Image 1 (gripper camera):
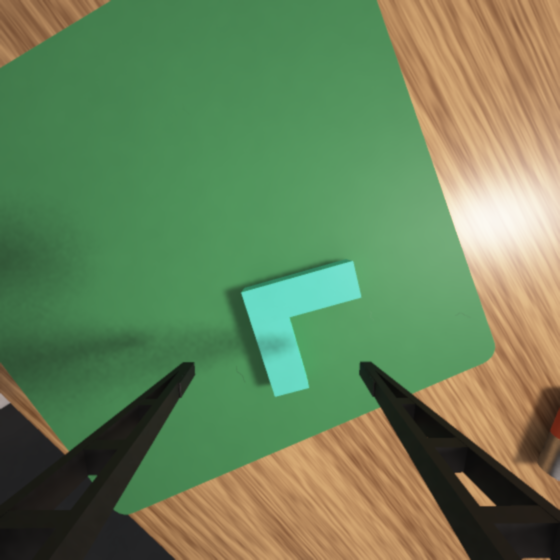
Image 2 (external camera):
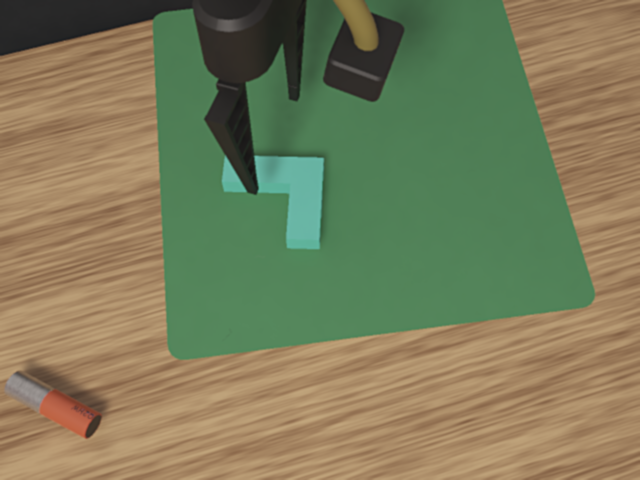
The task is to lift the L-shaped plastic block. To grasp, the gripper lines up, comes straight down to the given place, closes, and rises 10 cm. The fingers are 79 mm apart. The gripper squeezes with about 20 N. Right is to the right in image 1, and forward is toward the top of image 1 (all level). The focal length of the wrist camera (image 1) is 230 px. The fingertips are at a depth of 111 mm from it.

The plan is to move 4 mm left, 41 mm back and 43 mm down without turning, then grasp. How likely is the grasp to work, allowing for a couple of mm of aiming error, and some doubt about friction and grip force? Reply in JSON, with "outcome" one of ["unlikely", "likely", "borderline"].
{"outcome": "borderline"}

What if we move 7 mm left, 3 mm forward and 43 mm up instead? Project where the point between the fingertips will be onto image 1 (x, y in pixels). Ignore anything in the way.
(251, 441)

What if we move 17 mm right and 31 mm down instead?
(305, 340)

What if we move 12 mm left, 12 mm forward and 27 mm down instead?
(256, 324)
